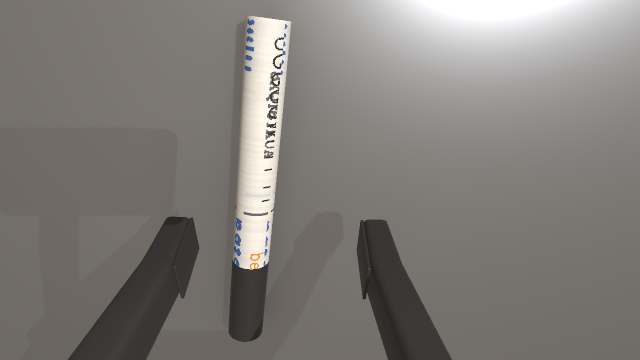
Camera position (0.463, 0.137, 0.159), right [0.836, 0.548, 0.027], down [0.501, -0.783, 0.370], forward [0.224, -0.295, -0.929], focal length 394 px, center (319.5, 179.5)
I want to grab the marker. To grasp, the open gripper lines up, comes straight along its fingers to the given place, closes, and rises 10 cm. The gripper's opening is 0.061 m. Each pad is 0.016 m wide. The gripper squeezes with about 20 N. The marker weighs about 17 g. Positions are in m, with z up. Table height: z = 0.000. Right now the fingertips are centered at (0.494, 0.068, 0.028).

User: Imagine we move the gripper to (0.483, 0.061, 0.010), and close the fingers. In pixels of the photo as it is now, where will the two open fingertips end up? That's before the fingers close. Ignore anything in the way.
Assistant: (177, 212) and (324, 214)

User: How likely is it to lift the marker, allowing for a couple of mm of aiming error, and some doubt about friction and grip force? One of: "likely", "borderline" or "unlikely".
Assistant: likely

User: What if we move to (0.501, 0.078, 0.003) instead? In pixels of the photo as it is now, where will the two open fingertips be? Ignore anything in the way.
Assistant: (236, 195) and (377, 198)

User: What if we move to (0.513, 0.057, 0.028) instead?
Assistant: (228, 276) and (382, 278)

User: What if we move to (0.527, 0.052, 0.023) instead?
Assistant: (253, 293) and (398, 295)
